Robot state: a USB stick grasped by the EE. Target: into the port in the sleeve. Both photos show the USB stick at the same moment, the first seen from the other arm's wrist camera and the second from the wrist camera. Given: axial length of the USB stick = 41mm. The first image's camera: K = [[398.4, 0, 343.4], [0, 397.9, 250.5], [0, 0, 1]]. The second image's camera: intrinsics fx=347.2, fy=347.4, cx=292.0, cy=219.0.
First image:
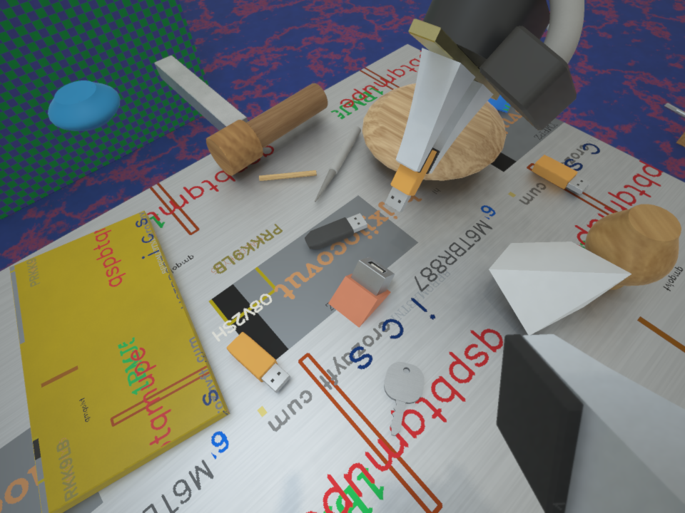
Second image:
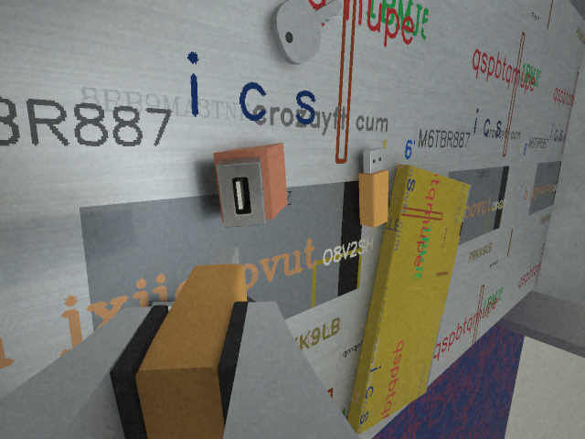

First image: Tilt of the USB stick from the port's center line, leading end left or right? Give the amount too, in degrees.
left, 1 degree

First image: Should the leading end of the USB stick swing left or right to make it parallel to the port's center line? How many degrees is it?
right, 1 degree

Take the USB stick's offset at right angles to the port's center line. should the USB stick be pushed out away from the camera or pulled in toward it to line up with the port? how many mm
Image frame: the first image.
pulled in toward the camera, 4 mm

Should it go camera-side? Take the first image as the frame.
Yes.

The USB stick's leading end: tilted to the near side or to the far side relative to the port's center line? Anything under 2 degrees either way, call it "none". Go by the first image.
near side

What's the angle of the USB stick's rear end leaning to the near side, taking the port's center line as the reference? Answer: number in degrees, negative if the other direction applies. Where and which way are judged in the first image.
-3

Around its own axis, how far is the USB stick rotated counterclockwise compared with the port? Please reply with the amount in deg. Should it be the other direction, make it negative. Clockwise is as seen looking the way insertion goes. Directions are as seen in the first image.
-2

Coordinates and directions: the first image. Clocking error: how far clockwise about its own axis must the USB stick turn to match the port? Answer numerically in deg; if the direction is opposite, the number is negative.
-2
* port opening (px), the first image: (377, 266)
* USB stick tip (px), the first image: (393, 207)
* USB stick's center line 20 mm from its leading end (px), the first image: (408, 178)
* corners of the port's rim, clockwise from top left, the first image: (367, 262), (371, 261), (386, 271), (382, 273)
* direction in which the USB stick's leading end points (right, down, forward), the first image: [-0.40, 0.84, 0.37]
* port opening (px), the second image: (241, 196)
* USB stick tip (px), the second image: (230, 269)
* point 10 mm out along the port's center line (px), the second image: (239, 203)
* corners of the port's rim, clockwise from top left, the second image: (231, 177), (247, 176), (251, 213), (236, 214)
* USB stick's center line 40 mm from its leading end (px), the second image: (185, 408)
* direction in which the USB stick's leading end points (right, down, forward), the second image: [-0.03, -0.30, 0.95]
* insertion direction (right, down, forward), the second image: [-0.08, -0.30, 0.95]
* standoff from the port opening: 4.0 cm
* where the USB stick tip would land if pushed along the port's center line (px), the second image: (240, 219)
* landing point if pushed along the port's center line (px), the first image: (368, 259)

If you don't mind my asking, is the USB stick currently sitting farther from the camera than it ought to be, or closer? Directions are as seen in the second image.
farther

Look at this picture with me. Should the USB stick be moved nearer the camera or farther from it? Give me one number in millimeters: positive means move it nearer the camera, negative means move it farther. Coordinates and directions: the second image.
+8 mm
